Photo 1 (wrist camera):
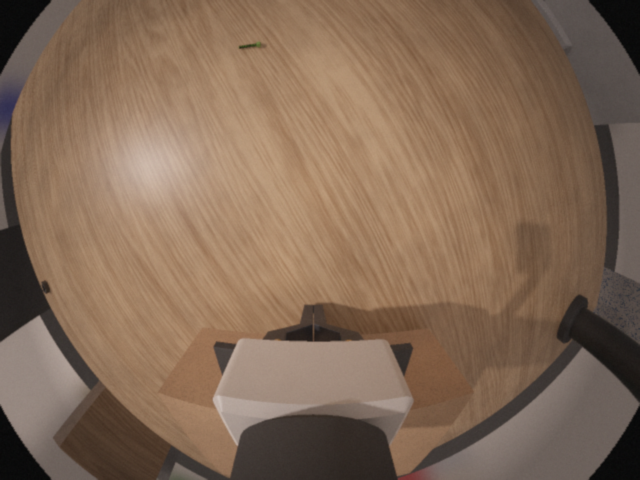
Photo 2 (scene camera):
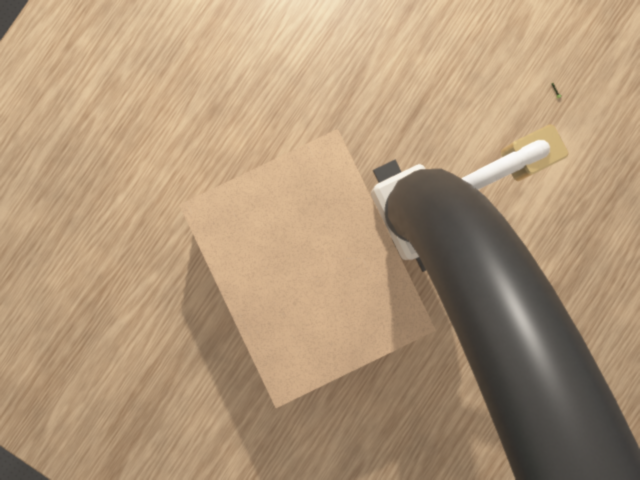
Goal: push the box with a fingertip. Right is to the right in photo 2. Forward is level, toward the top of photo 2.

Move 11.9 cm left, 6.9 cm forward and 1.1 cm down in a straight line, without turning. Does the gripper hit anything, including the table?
Yes.
